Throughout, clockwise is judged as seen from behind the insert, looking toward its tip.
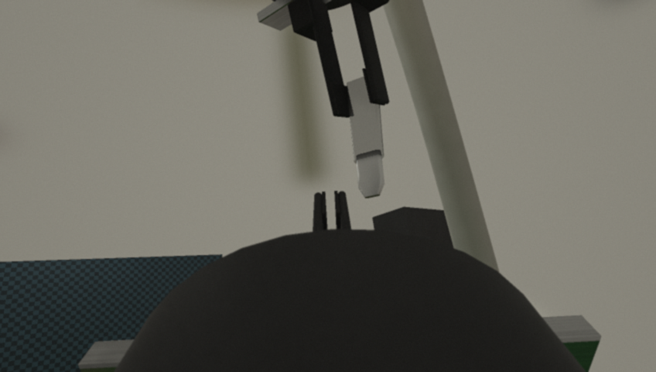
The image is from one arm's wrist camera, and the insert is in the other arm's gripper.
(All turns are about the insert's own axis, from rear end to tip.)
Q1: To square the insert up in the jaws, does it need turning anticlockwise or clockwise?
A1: clockwise
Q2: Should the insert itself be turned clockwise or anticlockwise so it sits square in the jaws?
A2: clockwise
